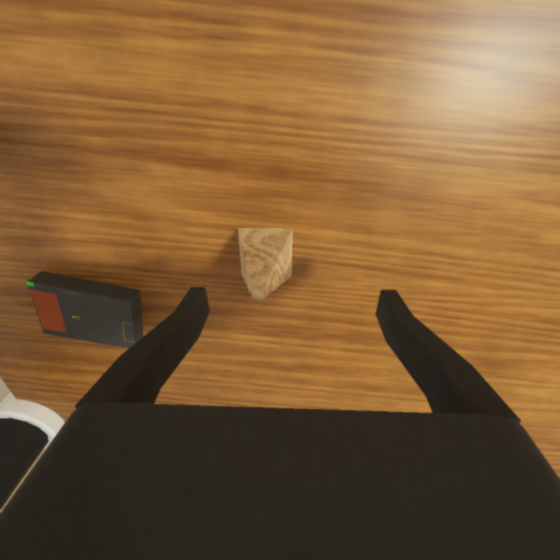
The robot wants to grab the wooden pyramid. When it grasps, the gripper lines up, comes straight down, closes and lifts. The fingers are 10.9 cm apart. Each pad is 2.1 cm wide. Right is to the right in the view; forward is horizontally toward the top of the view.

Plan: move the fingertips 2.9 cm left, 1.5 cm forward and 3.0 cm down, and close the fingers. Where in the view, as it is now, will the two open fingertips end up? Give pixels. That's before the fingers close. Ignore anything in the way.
[176, 258] and [329, 259]

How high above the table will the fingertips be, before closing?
4.1 cm

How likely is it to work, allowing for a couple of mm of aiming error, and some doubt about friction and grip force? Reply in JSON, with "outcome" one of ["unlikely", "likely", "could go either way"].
{"outcome": "likely"}

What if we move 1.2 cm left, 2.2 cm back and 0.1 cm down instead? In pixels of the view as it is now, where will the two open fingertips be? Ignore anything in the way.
[195, 324] and [353, 327]

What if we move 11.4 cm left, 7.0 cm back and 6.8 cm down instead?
[122, 312] and [230, 314]
